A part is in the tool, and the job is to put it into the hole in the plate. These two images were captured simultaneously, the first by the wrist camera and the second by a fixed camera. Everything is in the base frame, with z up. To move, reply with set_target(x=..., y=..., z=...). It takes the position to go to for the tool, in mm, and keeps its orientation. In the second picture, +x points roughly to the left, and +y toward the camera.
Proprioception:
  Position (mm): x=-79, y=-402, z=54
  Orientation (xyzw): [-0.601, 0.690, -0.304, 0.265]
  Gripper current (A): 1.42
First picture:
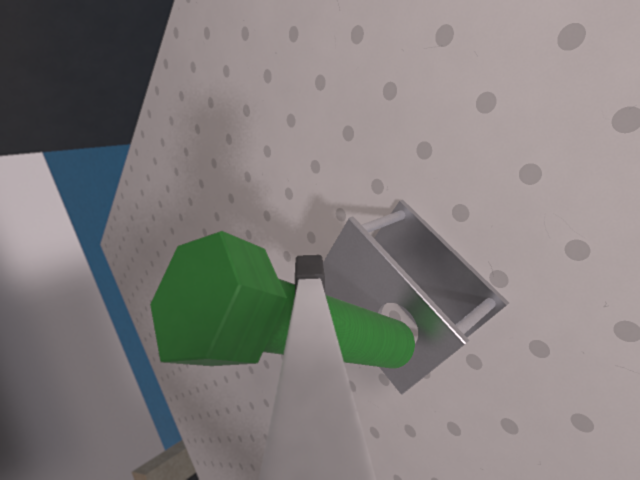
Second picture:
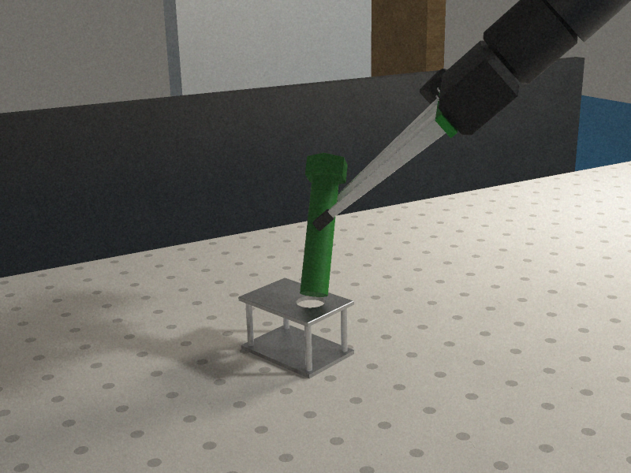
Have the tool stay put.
set_target(x=-79, y=-402, z=54)
